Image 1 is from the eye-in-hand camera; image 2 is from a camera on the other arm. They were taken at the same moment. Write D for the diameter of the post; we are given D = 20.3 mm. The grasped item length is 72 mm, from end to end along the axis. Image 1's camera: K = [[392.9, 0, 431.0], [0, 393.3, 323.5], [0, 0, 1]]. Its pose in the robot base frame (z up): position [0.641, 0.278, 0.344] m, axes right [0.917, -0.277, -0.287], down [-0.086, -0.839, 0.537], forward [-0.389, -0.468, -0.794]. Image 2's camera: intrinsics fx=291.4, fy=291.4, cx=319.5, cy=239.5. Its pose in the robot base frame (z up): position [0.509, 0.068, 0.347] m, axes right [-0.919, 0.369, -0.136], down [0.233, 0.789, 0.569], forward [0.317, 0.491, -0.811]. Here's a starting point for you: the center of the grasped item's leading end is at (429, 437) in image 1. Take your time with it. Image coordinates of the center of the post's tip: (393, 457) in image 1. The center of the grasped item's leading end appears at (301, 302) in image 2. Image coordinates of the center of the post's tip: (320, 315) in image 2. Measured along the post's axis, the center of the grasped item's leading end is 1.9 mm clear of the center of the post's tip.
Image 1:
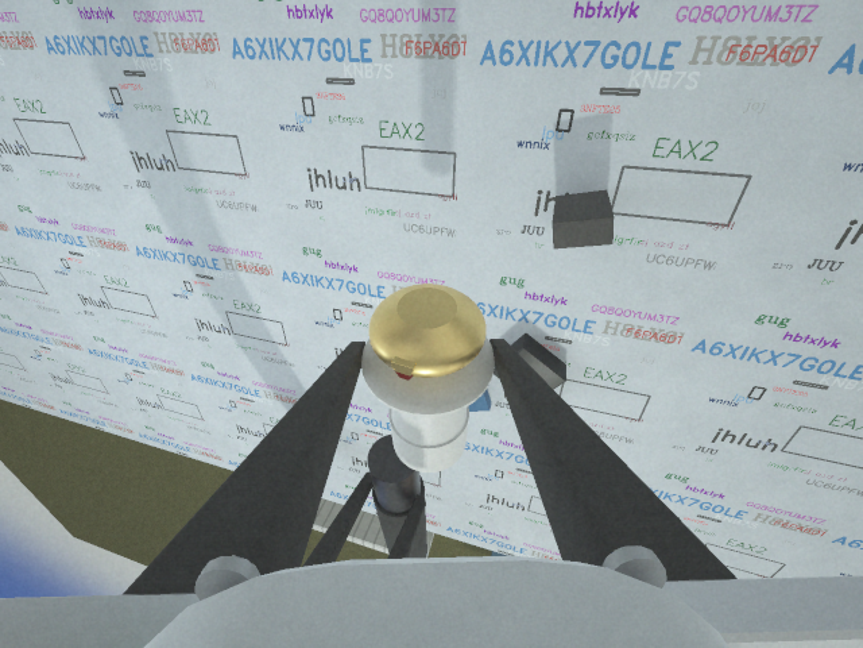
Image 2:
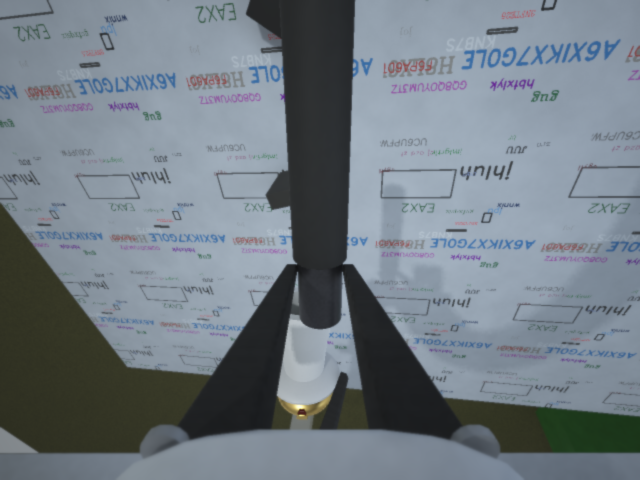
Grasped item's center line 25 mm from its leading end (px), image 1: (428, 402)
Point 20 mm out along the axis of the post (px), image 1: (388, 431)
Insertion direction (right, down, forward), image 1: [0.01, 0.70, 0.71]
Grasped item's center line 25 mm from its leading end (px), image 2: (303, 339)
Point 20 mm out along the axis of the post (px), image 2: (320, 346)
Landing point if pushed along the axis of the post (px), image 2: (301, 299)
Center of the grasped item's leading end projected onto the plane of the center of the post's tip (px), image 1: (429, 439)

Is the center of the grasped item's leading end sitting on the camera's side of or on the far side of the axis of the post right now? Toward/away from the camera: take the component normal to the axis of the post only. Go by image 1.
Far side

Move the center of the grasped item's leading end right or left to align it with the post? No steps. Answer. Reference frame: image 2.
Right

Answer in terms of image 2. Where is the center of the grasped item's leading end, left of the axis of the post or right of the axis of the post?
Left
